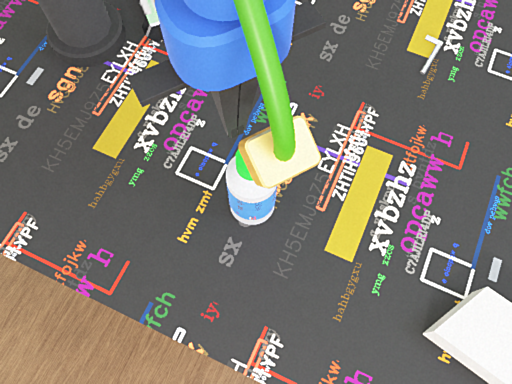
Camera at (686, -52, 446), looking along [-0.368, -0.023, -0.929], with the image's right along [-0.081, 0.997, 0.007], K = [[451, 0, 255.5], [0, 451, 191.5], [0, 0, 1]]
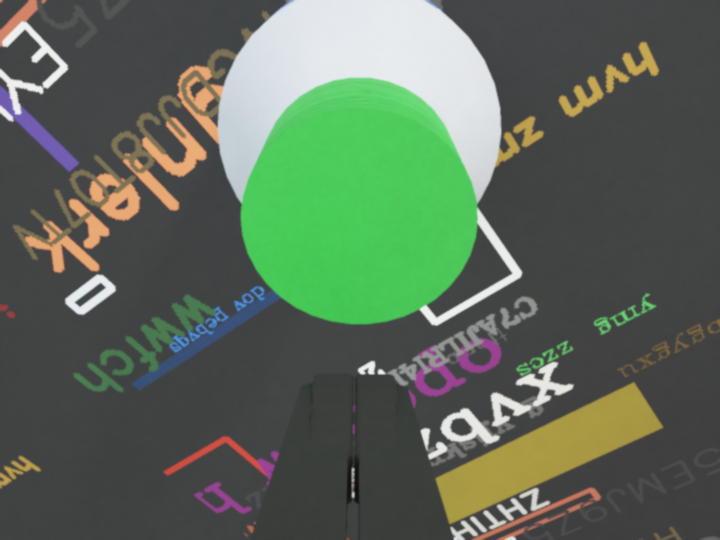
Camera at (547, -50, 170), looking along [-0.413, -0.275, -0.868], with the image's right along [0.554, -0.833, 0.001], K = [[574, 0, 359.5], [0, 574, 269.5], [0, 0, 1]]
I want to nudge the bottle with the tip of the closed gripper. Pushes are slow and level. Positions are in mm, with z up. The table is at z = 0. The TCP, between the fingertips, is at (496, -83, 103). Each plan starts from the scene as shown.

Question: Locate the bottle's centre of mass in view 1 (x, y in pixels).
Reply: (252, 186)

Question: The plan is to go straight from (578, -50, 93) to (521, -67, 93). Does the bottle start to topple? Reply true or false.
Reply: true

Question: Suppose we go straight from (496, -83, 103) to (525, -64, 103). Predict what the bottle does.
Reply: It starts to tip over.
